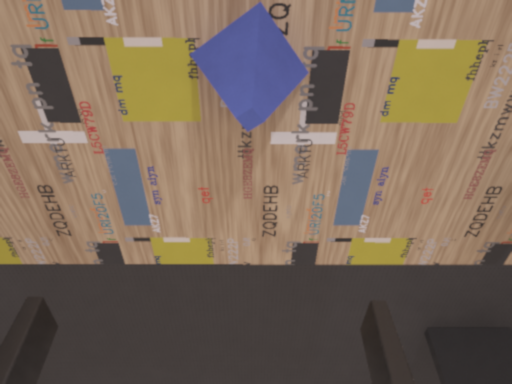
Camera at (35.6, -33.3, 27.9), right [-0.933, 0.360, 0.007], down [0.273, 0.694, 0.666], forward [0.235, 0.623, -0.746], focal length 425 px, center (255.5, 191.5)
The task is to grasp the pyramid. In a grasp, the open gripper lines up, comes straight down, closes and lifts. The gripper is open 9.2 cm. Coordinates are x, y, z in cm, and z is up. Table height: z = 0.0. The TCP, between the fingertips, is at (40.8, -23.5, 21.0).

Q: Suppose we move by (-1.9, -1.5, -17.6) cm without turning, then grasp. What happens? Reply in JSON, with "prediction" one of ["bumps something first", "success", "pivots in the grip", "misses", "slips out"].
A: {"prediction": "misses"}

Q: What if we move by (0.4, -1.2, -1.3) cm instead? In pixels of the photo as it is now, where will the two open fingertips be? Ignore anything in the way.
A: (30, 255) and (336, 259)

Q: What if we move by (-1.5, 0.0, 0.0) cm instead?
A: (95, 301) and (416, 305)

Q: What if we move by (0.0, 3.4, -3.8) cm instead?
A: (139, 275) and (363, 277)
